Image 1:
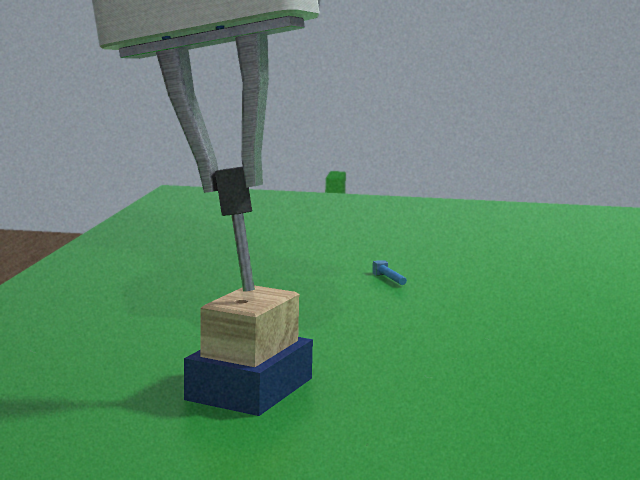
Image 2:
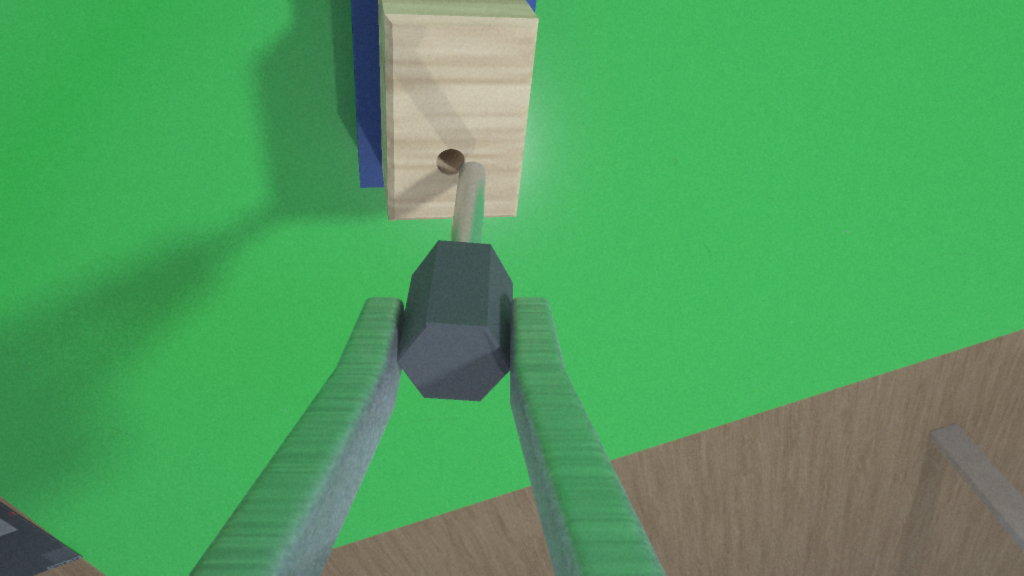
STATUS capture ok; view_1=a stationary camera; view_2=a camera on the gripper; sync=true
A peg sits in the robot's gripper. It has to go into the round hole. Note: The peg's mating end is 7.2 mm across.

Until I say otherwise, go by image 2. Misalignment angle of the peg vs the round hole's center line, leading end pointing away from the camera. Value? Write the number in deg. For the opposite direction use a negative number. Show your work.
If it were straight, the peg would be seen about 31° from end-on
It's seen about 27° from end-on
Its back end leans 31 - 27 = 4° toward the camera, so its leading end points away from the camera
So: +4
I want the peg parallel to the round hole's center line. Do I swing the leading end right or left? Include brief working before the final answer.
Leading end at [472, 173]
50 mm back along its center line: [461, 287]
If it were straight, that would be at [510, 293]
The difference has a component of 45.2 px left
At about 4.89 px/mm, that's 45.2 / 4.89 = 9.2 mm
Its back end leans asin(9.2 / 50) = 11° that way, so its leading end points right
So: left
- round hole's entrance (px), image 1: [241, 301]
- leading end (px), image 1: [248, 290]
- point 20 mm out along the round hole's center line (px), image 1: [241, 269]
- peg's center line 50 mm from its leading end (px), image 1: [236, 207]
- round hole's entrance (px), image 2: [450, 162]
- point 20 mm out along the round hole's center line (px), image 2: [461, 201]
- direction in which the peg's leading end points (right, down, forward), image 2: [0.00, -0.59, 0.80]
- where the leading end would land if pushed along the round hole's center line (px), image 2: [468, 160]
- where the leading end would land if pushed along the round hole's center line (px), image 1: [248, 302]
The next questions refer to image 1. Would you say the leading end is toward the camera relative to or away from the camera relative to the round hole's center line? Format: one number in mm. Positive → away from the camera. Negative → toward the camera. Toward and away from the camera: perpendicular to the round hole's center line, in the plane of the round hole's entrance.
-1.8
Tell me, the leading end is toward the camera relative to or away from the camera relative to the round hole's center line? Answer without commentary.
toward
